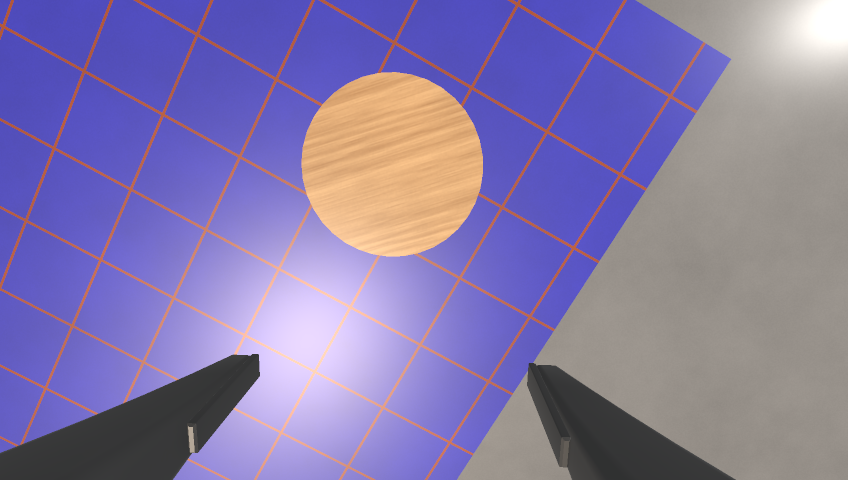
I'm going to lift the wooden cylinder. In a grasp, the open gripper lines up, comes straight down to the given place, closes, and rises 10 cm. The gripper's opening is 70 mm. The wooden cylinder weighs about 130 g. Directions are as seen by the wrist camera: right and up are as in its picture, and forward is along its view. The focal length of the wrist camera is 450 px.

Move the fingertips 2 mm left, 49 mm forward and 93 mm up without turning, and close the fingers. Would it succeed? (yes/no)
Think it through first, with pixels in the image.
Open fingertips: (303, 77) and (491, 81)
Their height above the table: 54 mm
Way in: clear.
The fingers overlap it by 24 mm from their tips.
They meet a corner or a slope.
That's too steep for friction to hold.
Answer: no

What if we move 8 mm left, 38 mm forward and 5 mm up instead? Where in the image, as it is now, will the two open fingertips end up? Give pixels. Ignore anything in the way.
(276, 321) and (478, 327)

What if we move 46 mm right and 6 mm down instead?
(435, 389) and (704, 398)

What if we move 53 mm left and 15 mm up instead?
(58, 306) and (323, 314)

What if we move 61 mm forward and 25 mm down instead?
(315, 384) and (492, 390)

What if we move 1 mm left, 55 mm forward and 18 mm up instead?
(308, 277) and (491, 283)

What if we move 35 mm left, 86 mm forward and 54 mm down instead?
(250, 430) and (404, 436)

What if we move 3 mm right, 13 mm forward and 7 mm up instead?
(284, 329) and (526, 336)

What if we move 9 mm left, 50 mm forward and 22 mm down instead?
(284, 387) and (472, 394)
